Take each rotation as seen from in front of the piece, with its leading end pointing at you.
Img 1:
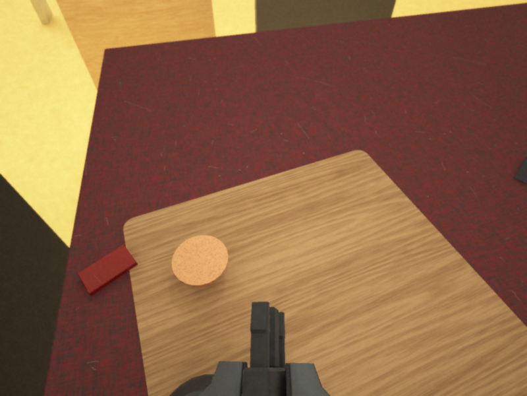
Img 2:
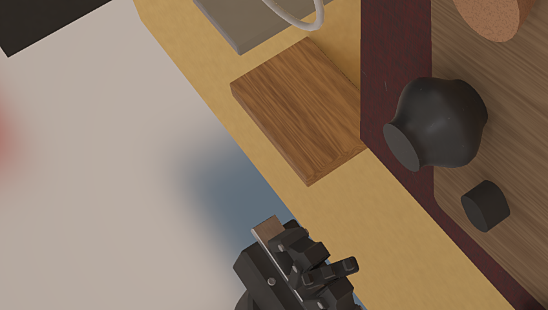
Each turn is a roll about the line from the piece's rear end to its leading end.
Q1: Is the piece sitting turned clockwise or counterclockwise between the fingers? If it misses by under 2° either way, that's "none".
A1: clockwise
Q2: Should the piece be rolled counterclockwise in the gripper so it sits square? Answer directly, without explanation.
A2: yes
